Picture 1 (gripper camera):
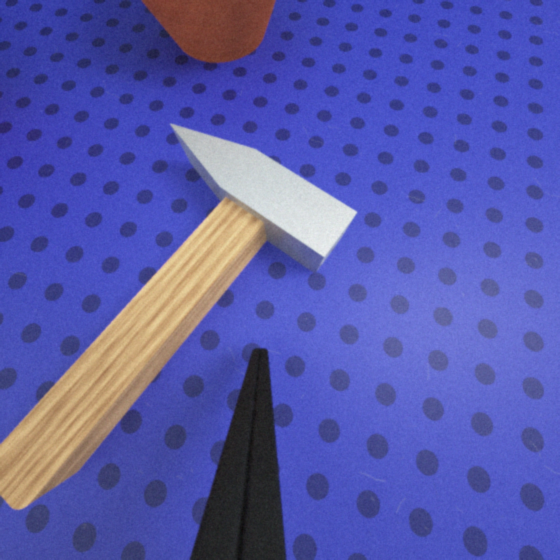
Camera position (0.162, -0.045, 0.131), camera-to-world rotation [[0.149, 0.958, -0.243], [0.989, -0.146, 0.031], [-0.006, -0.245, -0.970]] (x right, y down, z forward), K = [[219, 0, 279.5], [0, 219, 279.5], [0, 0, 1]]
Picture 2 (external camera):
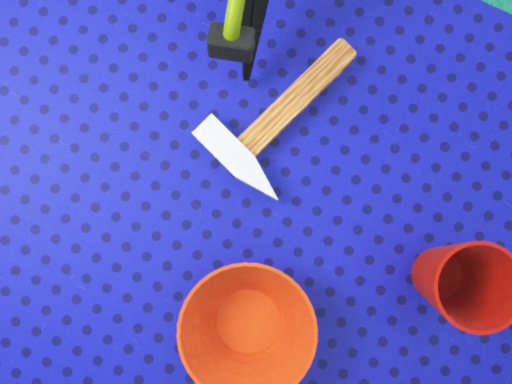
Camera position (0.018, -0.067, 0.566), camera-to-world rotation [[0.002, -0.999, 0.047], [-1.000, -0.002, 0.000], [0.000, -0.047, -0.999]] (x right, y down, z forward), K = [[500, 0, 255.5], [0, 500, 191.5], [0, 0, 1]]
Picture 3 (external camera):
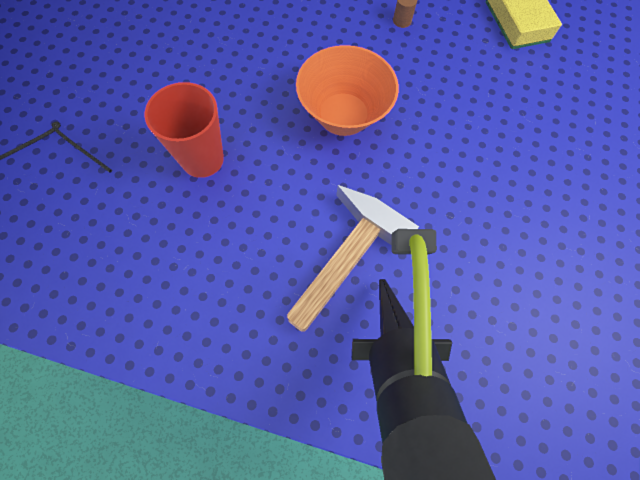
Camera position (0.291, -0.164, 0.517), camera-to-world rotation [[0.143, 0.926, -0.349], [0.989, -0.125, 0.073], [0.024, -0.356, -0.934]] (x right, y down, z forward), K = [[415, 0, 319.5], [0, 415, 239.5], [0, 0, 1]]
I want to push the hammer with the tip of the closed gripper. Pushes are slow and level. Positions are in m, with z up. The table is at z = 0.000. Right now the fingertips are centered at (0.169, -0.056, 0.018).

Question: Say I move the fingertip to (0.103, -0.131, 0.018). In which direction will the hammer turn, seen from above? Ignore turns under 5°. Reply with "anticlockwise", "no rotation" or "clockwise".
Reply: clockwise

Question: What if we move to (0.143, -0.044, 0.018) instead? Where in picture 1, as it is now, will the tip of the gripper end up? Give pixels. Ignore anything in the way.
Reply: (278, 296)

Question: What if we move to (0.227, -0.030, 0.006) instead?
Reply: (333, 468)

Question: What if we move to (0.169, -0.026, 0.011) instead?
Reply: (319, 343)

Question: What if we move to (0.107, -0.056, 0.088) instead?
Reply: (204, 118)
